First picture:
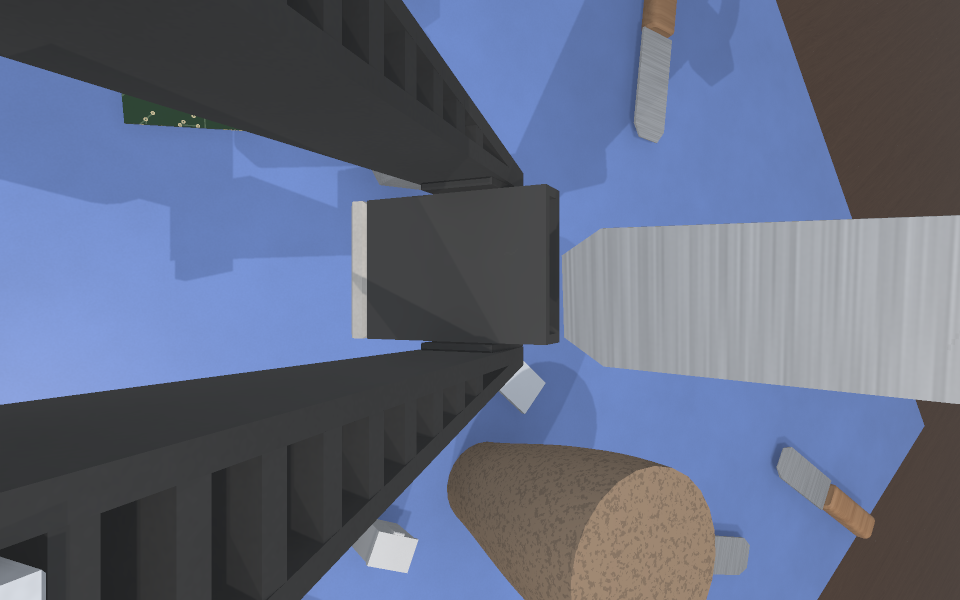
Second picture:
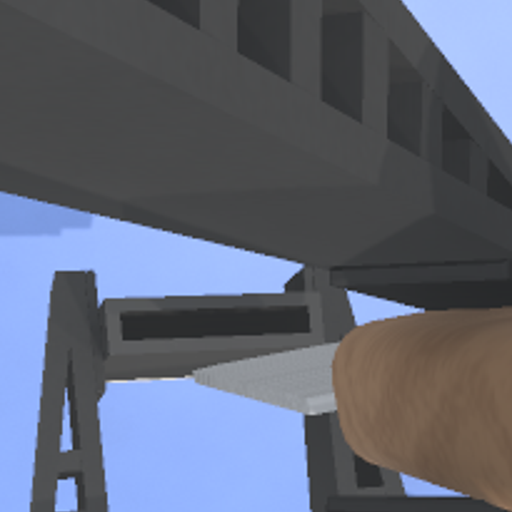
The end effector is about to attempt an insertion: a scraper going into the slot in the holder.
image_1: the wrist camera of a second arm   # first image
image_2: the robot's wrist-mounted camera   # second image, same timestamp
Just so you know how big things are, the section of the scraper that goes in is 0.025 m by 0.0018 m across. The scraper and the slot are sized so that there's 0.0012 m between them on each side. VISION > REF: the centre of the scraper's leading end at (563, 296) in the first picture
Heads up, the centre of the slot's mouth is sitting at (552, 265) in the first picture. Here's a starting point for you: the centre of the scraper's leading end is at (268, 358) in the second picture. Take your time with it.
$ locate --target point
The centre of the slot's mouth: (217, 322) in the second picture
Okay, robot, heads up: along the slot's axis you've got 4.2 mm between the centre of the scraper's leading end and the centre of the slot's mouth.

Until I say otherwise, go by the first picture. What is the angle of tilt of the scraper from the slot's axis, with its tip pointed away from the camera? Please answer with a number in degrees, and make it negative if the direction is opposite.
8
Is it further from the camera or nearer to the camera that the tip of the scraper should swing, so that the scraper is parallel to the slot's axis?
Nearer
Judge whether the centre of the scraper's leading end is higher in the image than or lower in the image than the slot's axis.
Lower
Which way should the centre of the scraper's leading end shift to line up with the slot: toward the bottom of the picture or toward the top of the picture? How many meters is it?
Up, 0.0060 m
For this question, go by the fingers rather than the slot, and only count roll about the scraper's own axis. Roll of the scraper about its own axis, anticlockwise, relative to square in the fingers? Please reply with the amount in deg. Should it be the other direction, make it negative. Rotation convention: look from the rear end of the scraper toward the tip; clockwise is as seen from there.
13
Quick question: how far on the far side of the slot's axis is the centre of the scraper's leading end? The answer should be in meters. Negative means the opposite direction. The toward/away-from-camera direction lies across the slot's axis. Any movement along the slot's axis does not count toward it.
-0.0062
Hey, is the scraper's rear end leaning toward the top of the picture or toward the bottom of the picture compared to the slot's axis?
Down
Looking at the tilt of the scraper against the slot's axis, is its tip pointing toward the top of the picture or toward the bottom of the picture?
Up
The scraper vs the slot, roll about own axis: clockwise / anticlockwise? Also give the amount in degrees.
Anticlockwise, 8°
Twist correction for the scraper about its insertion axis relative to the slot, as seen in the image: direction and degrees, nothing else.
clockwise 8°
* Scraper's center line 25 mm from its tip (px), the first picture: (702, 301)
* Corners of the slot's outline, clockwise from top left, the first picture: (549, 195), (556, 198), (556, 333), (549, 334)
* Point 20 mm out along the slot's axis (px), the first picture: (655, 262)
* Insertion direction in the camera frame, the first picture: [-0.90, 0.00, 0.44]
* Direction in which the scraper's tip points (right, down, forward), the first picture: [-0.83, -0.04, 0.56]
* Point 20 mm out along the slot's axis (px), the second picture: (239, 303)
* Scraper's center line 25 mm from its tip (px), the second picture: (312, 365)
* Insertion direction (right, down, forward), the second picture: [-0.35, -0.01, 0.94]
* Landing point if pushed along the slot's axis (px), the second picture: (263, 361)
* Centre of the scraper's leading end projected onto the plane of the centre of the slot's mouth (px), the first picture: (542, 296)
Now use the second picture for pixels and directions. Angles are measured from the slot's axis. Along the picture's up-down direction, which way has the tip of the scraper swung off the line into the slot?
Upward
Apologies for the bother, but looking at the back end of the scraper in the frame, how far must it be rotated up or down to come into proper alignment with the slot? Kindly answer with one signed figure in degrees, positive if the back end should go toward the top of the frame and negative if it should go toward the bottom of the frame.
+8°
